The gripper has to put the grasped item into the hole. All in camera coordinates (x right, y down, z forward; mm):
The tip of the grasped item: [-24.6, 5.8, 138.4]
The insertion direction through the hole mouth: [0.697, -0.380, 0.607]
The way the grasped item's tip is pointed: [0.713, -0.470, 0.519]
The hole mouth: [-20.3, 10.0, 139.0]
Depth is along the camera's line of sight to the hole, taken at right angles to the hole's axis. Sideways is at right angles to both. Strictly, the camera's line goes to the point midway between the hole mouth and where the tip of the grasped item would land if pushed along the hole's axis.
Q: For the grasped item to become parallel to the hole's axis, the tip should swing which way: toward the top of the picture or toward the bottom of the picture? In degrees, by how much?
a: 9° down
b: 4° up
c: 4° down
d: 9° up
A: c
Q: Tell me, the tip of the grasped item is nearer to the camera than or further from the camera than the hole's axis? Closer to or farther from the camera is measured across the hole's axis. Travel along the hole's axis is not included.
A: further
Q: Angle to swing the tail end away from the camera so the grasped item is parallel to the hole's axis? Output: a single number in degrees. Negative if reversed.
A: -6
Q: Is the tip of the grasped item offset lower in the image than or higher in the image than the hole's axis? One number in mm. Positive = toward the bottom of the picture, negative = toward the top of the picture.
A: -5.7
